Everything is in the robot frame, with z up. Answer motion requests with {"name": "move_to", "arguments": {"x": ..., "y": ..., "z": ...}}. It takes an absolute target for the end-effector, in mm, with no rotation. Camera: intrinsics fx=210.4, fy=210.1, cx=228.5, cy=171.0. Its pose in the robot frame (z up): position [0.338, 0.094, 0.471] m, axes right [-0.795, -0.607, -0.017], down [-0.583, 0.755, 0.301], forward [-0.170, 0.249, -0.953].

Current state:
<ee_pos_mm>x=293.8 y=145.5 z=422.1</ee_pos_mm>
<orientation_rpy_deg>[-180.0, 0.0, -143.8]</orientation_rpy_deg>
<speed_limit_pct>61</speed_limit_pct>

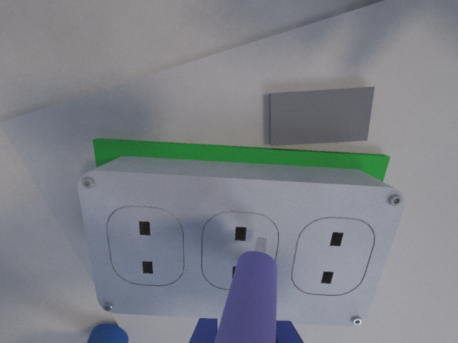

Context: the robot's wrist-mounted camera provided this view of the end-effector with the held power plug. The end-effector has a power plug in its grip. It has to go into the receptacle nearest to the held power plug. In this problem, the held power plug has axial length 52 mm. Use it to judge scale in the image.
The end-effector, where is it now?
x=293.8 y=145.5 z=422.1

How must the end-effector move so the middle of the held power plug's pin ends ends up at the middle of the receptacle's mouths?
{"name": "move_to", "arguments": {"x": 300.6, "y": 151.4, "z": 414.7}}
